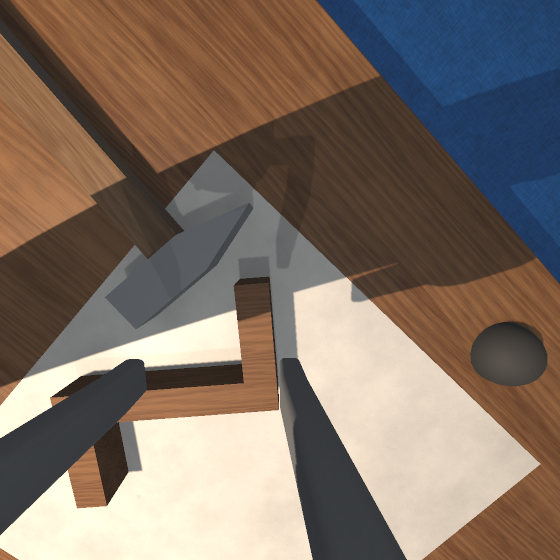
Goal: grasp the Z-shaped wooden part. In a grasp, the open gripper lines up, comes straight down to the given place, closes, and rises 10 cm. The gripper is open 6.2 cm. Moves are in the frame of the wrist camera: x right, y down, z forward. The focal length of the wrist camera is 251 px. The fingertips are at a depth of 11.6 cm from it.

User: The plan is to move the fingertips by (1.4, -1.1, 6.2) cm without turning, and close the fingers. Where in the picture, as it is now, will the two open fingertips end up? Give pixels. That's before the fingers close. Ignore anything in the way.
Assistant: (212, 327) and (299, 327)

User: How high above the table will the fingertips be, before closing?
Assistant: 2.6 cm

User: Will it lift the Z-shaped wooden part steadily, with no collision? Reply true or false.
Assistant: true

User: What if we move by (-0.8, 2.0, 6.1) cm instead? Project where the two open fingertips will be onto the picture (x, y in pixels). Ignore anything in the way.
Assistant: (180, 371) and (268, 370)

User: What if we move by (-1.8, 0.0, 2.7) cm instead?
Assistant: (139, 357) and (248, 357)

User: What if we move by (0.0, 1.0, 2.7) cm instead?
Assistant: (171, 375) and (279, 374)

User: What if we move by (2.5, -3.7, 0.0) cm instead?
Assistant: (199, 297) and (332, 296)
